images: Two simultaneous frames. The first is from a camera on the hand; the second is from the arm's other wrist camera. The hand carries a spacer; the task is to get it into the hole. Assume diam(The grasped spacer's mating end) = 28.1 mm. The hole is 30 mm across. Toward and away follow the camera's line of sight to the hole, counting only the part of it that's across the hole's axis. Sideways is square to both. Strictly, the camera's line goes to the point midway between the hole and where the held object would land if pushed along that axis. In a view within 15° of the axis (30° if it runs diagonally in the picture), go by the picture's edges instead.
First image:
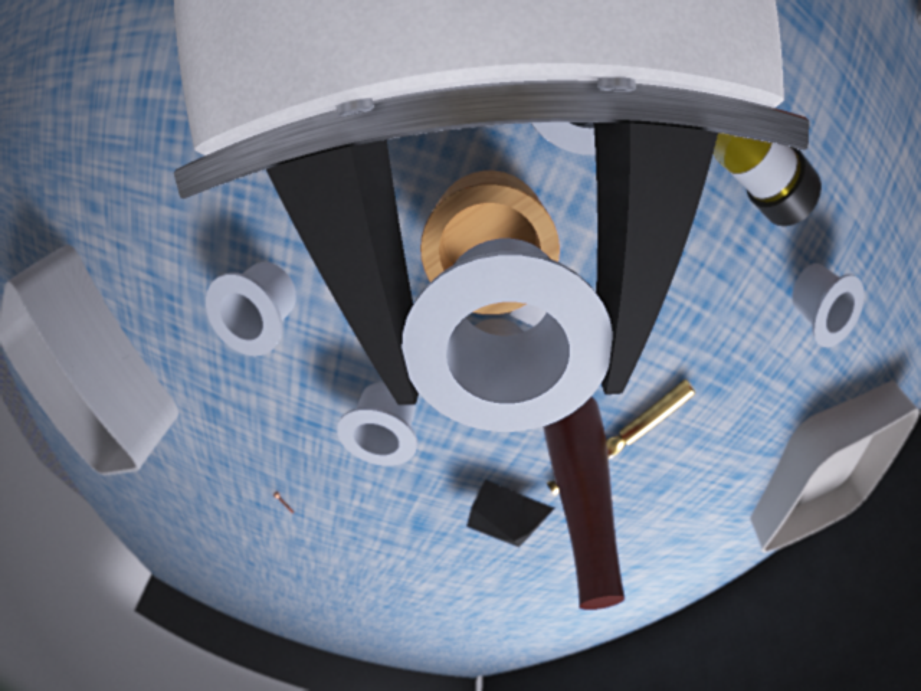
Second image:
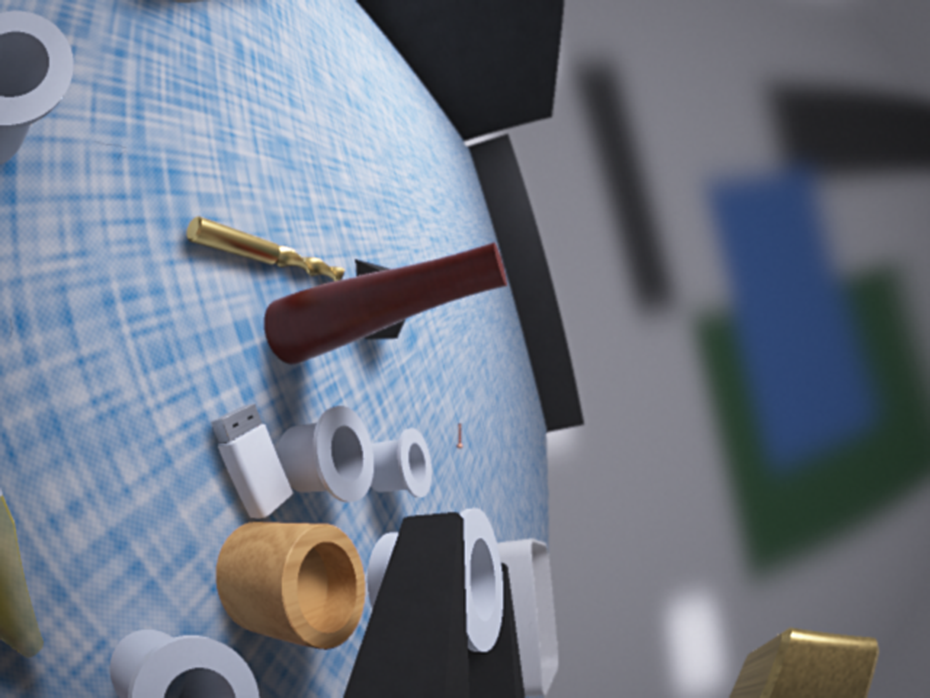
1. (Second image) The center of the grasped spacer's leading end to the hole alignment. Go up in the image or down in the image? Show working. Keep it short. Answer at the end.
Leading end at [395, 581], hole at [329, 587]
Gap along the axis ≈ 24.8 mm
Pushed straight in, it lands at [324, 577]
Its miss has a component of 9.2 px up in the image
Scale that way ≈ 3.08 px/mm
Offset = 9.2 / 3.08 = 3.0 mm
Answer: Down
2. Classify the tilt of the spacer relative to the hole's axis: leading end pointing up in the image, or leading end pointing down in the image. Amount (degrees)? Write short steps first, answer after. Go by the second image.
Leading end at [395, 581]
20 mm back along its center line: [464, 580]
If it were straight, that would be at [464, 580]
The difference has a component of 0.0 px down in the image
At about 3.72 px/mm, that's 0.0 / 3.72 = 0.0 mm
Its rear end leans asin(0.0 / 20) = 0° that way
Answer: 0°
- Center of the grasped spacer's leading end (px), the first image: [504, 295]
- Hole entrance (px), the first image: [490, 253]
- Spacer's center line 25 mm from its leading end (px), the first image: [508, 357]
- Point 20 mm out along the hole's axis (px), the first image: [489, 279]
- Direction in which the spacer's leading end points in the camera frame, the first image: [0.07, -0.55, 0.83]
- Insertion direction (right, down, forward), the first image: [0.07, -0.55, 0.83]
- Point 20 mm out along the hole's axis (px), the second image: [385, 591]
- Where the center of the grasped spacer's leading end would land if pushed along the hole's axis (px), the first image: [501, 259]
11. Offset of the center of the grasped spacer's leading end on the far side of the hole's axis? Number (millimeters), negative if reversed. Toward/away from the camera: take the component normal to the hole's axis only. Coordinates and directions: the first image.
2.1
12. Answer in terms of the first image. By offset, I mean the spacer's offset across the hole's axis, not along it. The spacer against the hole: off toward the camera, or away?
away
